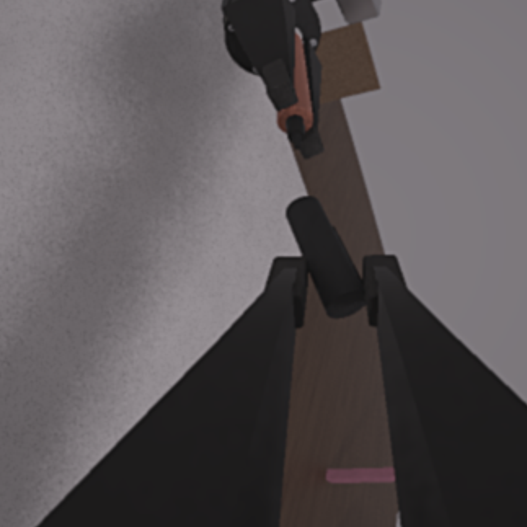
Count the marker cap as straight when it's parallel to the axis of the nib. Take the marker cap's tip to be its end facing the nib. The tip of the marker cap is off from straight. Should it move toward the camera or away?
toward

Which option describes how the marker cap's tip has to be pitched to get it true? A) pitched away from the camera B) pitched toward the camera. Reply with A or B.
B

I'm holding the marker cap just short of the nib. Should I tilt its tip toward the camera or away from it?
Toward the camera.

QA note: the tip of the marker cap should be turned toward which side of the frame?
Right

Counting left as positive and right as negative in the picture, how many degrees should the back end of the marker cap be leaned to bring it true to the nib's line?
14°

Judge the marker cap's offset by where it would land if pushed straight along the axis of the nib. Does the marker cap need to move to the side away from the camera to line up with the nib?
No

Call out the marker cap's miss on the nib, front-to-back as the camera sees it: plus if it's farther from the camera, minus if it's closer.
+2.6 mm
